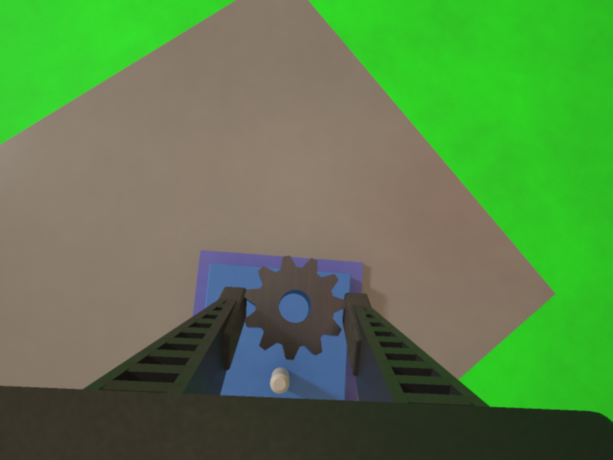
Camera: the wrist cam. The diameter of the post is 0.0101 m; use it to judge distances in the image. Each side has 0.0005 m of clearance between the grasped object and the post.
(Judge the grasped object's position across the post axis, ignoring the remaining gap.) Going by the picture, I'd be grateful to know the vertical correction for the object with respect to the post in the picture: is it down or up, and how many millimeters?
Down, 38.9 mm
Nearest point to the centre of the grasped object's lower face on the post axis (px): [276, 420]
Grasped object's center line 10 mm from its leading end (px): [294, 306]

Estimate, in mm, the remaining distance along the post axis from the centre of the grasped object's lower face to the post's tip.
Unclear when looking along the axis: probably 59 to 82 mm. A side view would help.
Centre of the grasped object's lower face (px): [293, 308]
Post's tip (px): [279, 384]
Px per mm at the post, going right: 1.9
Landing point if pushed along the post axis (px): [291, 308]
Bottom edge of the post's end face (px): [279, 390]
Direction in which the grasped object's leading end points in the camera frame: [-0.08, 0.25, 0.97]

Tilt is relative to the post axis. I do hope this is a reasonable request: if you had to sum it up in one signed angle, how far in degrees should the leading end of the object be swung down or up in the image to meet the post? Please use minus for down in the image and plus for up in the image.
+4°

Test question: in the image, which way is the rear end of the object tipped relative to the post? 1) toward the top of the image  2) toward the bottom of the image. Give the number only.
1
